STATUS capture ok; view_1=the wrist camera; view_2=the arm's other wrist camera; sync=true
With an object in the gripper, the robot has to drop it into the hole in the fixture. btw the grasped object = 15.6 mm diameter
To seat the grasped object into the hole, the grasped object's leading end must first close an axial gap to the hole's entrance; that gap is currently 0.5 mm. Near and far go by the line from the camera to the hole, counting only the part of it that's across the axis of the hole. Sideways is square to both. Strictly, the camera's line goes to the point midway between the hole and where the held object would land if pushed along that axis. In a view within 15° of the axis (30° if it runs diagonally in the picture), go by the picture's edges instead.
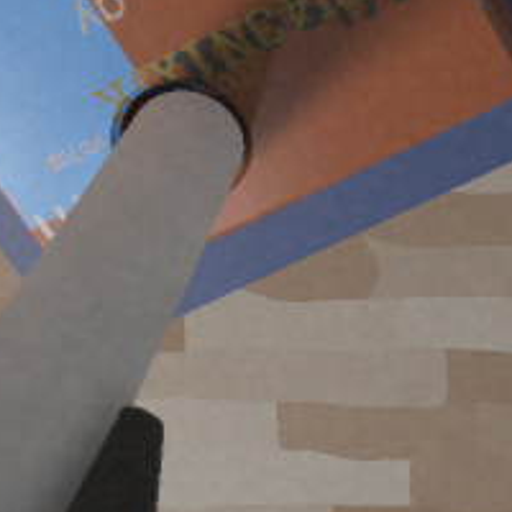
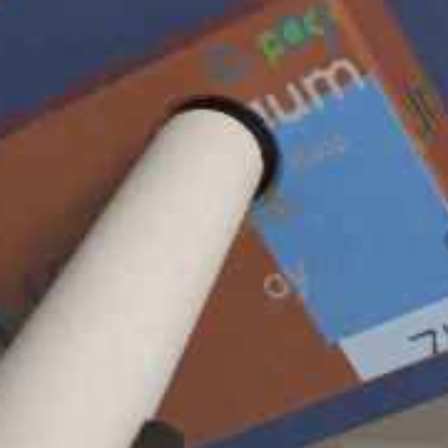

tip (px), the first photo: [187, 143]
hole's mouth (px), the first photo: [181, 143]
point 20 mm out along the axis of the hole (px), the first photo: [144, 223]
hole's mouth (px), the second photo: [214, 158]
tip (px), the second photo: [207, 160]
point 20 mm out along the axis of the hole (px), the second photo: [164, 232]
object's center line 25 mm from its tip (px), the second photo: [150, 260]
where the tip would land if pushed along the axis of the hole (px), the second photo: [208, 159]
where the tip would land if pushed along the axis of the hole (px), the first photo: [188, 141]

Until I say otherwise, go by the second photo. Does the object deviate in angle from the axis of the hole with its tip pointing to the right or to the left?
left

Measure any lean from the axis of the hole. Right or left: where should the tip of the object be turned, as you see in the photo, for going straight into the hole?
right

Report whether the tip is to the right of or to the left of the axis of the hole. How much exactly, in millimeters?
1 mm left

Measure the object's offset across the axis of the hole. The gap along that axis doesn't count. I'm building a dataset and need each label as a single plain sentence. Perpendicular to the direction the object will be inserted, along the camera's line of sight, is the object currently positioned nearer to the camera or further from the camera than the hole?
It is positioned further from the camera.
